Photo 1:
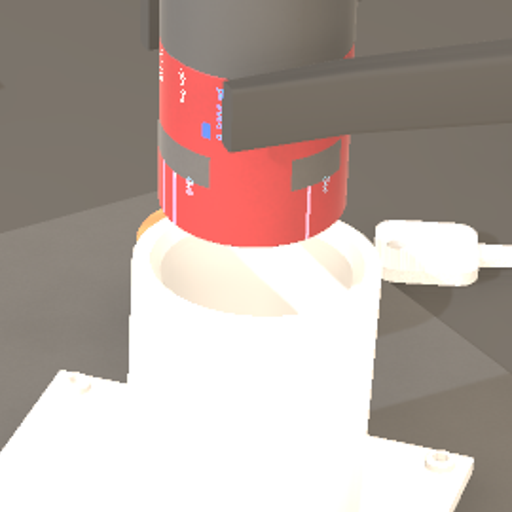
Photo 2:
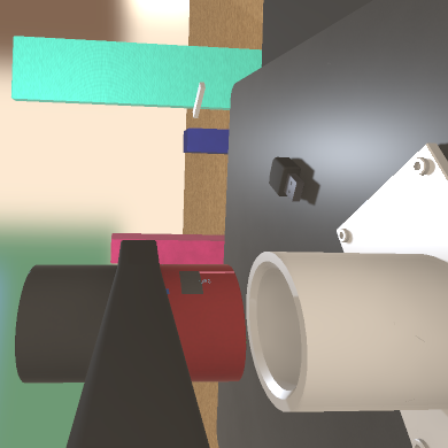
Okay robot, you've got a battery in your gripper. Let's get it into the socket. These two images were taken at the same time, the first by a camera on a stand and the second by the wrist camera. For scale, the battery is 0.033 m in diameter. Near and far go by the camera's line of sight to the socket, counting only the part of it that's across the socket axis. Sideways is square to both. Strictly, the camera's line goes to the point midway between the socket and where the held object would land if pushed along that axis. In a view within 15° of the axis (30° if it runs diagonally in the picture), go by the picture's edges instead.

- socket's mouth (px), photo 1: (257, 261)
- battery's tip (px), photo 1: (252, 198)
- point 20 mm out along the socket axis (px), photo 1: (263, 159)
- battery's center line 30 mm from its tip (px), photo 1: (257, 44)
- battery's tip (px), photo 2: (231, 319)
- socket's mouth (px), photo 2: (271, 325)
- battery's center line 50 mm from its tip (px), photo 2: (68, 320)
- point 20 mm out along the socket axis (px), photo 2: (206, 325)
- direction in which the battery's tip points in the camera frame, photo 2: [1.00, 0.00, 0.02]
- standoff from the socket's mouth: 12 mm
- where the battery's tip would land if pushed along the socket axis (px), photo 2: (270, 319)
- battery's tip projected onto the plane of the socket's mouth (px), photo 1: (248, 259)
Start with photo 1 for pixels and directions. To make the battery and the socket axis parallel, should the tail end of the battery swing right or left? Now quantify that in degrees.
right, 2°
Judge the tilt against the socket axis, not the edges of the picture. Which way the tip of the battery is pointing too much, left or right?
It points too much to the right.
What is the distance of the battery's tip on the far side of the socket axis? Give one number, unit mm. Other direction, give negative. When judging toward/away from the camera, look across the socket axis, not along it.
1
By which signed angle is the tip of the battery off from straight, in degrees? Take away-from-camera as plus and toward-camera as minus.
+3°
